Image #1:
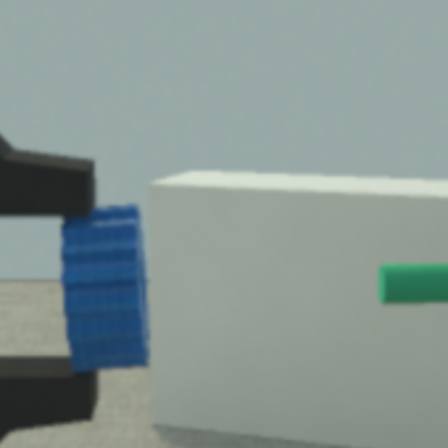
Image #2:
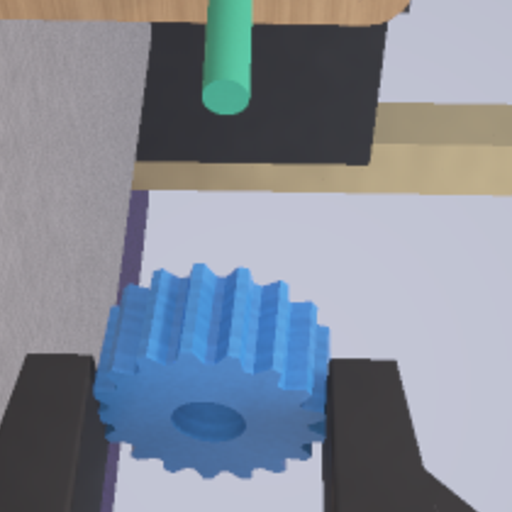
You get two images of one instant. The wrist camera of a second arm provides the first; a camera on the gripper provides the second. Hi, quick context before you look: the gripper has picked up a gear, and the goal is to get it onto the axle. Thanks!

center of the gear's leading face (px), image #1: (143, 286)
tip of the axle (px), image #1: (381, 284)
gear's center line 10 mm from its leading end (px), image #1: (82, 290)
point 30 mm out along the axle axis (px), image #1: (197, 288)
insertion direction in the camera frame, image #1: [1.00, -0.02, -0.02]
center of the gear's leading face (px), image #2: (219, 337)
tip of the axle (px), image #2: (225, 97)
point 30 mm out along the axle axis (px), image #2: (216, 274)
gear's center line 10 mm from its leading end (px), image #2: (210, 407)
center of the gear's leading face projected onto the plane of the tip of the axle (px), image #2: (230, 100)
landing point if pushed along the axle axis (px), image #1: (381, 280)
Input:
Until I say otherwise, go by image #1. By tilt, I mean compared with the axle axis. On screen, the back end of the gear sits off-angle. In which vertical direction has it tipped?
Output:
Down
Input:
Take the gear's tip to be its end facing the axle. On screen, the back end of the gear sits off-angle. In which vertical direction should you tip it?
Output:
Up
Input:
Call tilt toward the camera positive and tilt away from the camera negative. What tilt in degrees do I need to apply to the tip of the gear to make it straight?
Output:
-6°
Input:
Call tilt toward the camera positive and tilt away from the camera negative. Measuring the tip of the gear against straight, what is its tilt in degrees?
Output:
+6°
